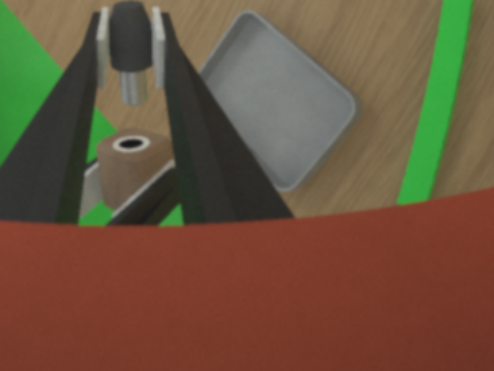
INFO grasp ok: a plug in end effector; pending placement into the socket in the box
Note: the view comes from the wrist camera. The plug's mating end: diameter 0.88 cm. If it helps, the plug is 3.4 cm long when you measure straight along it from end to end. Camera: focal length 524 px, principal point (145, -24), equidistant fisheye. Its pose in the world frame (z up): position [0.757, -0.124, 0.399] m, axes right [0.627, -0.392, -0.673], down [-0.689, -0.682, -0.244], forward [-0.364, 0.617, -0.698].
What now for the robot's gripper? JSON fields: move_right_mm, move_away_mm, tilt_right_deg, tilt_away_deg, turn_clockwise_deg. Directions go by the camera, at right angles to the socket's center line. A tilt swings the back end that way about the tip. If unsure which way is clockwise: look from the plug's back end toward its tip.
{"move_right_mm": -2.8, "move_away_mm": 8.7, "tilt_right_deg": -1, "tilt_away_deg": 7, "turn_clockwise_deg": 0}

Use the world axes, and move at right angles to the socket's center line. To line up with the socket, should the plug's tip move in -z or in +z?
-z

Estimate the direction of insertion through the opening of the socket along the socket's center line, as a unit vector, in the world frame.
[-0.67, -0.64, -0.38]

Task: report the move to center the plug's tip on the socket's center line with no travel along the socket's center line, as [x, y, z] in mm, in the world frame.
[-4.7, 7.0, -3.5]
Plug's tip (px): (134, 102)
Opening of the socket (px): (131, 143)
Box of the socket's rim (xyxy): [118, 138, 143, 149]
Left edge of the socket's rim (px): (118, 144)
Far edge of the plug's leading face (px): (134, 98)
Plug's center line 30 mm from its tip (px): (129, 16)
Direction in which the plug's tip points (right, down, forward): [0.06, 0.97, 0.22]
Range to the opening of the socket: 19.2 cm
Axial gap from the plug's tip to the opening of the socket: 19.1 mm
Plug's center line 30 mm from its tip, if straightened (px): (126, 14)
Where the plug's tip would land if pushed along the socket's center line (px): (140, 153)
